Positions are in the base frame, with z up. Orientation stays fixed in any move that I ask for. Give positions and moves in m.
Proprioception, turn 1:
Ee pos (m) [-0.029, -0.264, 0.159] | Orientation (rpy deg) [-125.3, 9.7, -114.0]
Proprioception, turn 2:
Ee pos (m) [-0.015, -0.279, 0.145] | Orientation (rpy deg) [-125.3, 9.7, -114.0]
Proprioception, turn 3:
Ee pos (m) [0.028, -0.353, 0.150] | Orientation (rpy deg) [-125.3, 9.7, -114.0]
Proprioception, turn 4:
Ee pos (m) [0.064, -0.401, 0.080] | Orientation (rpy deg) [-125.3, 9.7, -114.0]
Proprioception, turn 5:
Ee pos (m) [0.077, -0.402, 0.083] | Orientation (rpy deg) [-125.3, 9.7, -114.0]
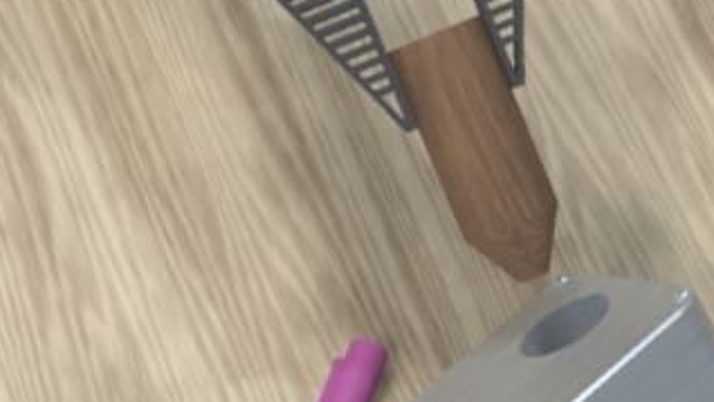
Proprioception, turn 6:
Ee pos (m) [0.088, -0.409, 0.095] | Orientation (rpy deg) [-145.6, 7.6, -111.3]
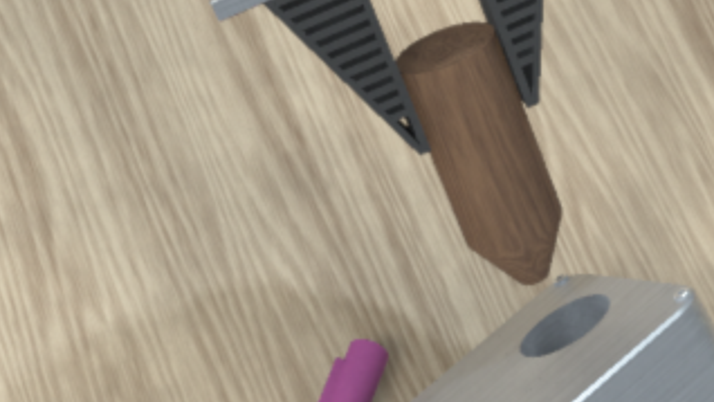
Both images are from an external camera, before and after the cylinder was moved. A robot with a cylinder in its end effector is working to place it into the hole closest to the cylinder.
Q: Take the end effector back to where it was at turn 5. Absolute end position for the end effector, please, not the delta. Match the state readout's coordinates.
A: [0.077, -0.402, 0.083]
